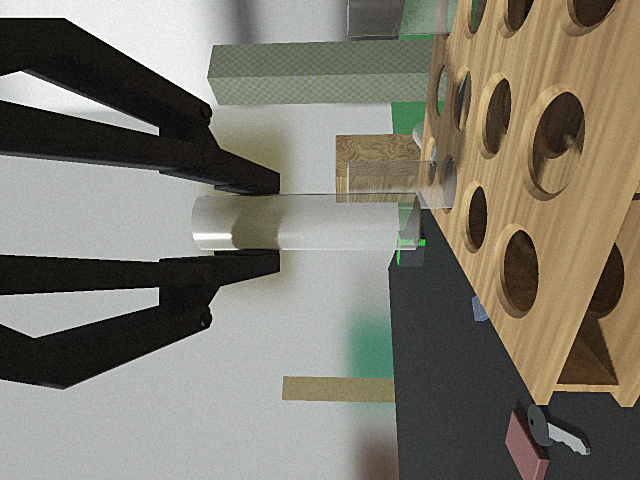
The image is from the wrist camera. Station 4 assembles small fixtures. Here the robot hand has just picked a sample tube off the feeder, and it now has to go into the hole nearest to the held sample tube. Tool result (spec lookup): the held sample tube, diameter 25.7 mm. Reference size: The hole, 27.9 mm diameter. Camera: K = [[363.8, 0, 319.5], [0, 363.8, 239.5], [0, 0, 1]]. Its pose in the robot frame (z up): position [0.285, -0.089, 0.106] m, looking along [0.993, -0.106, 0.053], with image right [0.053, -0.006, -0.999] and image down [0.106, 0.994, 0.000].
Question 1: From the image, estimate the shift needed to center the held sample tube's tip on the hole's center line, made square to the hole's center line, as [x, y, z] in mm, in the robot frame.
[-0.4, -1.6, 0.0]
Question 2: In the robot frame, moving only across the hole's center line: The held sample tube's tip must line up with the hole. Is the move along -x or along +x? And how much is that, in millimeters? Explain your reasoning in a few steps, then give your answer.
Move down in the image ≈ -1.6 mm, along [0.16, 0.99, 0.00]
Move farther from the camera ≈ -0.1 mm, along [0.99, -0.16, 0.00]
x: -1.6 × 0.16 + -0.1 × 0.99 = -0.4 mm
=> 0.4 mm -x
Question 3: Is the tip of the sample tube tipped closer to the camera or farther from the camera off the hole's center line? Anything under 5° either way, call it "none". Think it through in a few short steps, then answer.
If it were straight, the sample tube would be seen about 78° from end-on
It's seen about 80° from end-on
Its tail end leans 80 - 78 = 2° farther from the camera, so its tip points closer to the camera
=> none
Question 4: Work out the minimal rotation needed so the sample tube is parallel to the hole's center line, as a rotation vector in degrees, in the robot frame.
[0, -2, 0]
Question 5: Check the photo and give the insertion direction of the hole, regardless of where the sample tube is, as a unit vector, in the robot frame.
[0.00, 0.00, -1.00]
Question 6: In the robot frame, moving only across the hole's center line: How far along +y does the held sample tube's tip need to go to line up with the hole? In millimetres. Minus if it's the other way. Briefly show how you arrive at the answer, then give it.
Move down in the image ≈ -1.6 mm, along [0.16, 0.99, 0.00]
Move farther from the camera ≈ -0.1 mm, along [0.99, -0.16, 0.00]
y: -1.6 × 0.99 + -0.1 × -0.16 = -1.6 mm
=> -1.6
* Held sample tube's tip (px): [416, 221]
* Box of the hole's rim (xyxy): [462, 185, 485, 248]
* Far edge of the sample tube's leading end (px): [412, 221]
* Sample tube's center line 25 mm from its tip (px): [359, 221]
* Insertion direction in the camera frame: [1.00, 0.00, -0.05]
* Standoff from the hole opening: 24.4 mm
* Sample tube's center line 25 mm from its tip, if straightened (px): [359, 221]
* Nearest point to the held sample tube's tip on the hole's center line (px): [416, 217]
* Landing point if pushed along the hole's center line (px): [472, 221]
